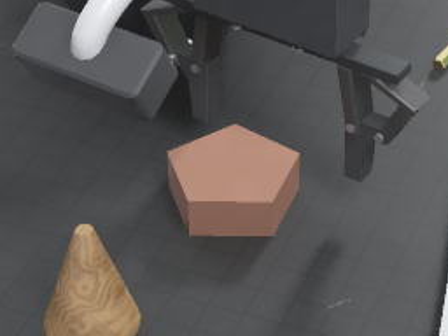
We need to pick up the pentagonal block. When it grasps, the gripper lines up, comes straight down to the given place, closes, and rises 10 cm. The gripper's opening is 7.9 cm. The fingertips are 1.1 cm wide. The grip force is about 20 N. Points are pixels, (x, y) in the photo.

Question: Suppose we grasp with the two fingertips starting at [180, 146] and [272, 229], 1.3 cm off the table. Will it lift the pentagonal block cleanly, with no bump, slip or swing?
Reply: Yes.
